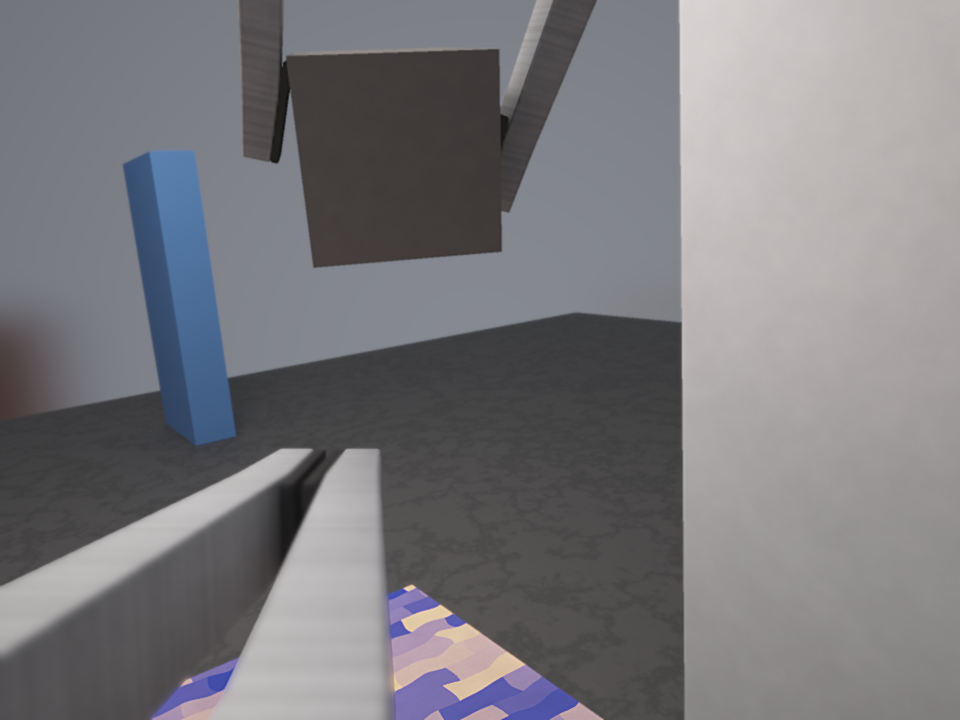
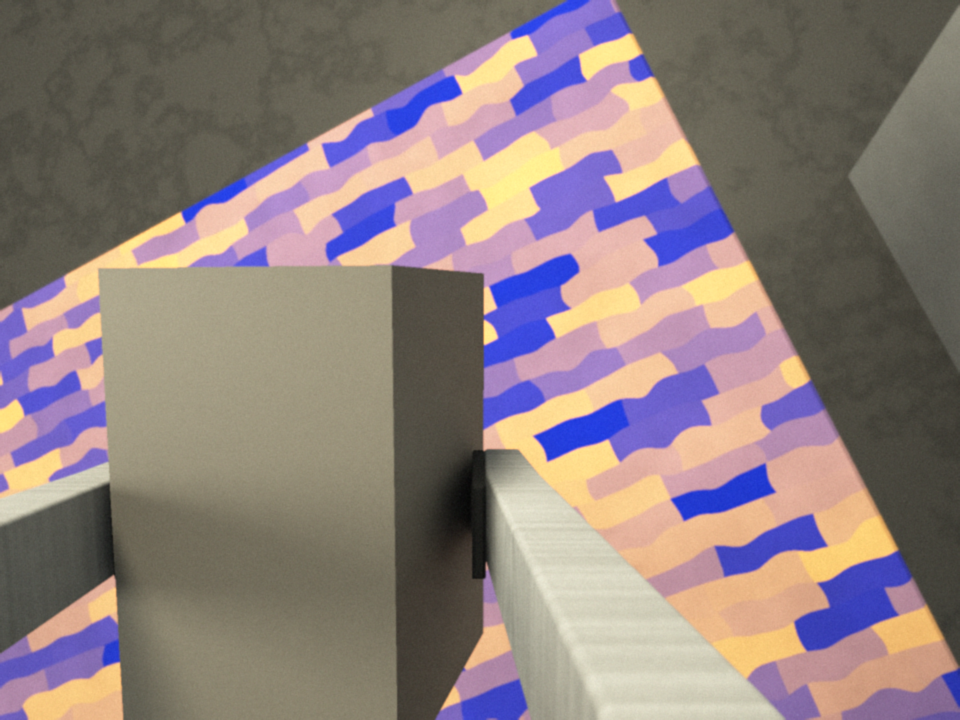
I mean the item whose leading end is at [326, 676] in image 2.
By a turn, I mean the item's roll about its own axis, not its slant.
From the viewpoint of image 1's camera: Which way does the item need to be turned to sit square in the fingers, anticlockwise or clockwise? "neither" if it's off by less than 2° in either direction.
clockwise
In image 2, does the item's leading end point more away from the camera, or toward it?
away
